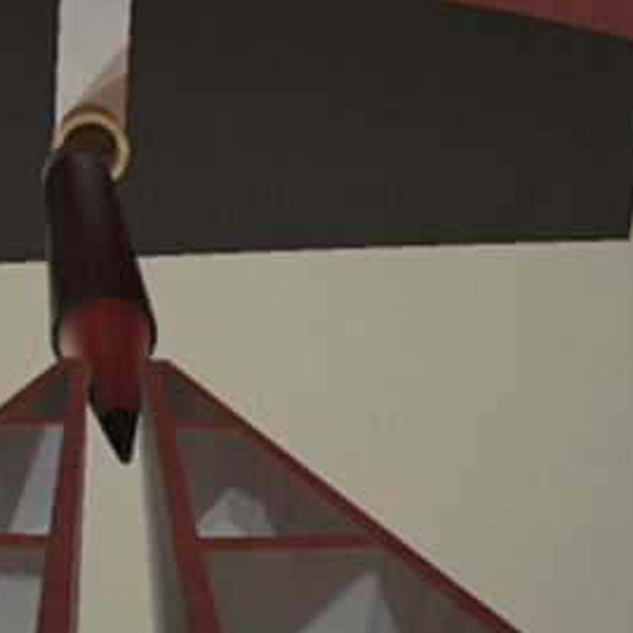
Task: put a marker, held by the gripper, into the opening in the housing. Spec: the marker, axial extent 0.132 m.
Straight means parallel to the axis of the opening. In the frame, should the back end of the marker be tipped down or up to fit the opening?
up
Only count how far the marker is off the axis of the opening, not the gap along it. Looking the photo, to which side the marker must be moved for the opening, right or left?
Right
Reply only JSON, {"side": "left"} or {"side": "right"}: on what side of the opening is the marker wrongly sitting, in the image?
{"side": "left"}
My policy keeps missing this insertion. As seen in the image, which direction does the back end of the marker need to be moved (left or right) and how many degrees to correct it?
Left, 3 degrees
